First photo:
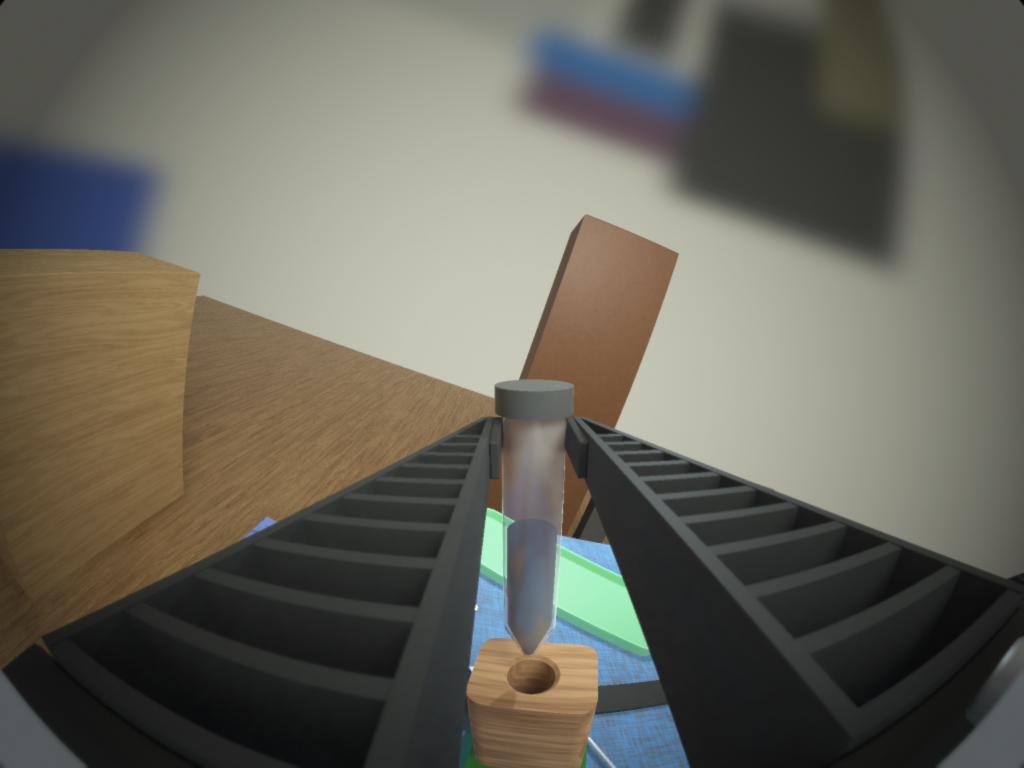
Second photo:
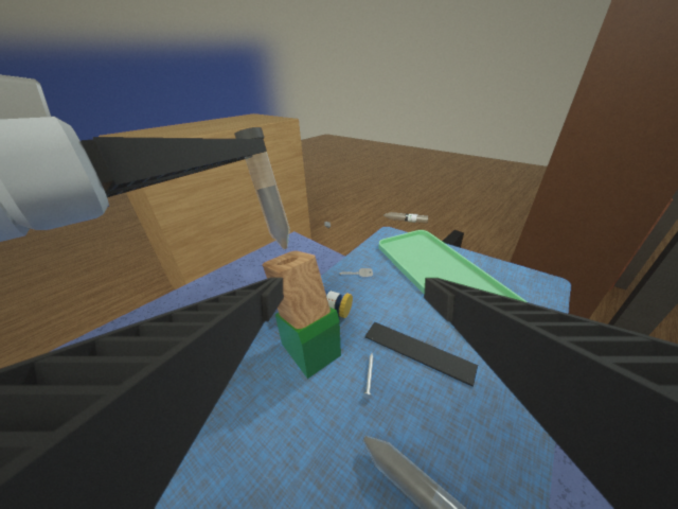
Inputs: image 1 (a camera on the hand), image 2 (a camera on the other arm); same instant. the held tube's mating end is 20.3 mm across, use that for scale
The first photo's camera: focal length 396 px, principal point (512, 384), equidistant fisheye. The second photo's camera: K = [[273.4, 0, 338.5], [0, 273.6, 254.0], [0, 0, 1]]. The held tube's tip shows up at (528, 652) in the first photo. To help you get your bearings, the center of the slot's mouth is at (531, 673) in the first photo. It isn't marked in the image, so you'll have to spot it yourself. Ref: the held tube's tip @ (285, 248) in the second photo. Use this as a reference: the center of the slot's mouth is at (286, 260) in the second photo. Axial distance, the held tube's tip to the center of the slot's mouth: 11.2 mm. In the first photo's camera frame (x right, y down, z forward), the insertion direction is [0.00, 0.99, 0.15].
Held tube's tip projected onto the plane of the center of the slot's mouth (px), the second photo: (288, 258)
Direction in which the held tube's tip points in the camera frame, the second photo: [0.23, 0.92, 0.31]
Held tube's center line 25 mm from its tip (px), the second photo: (277, 224)
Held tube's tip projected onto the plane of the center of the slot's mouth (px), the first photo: (527, 668)
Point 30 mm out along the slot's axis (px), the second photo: (277, 231)
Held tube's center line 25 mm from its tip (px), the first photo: (529, 610)

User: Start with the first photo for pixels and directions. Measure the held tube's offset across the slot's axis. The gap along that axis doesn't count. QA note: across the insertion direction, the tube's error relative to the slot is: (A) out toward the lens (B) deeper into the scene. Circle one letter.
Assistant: B

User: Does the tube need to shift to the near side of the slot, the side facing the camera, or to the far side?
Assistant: near

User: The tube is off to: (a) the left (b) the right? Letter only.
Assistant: a

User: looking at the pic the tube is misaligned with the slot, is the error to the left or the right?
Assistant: to the left
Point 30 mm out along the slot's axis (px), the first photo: (533, 626)
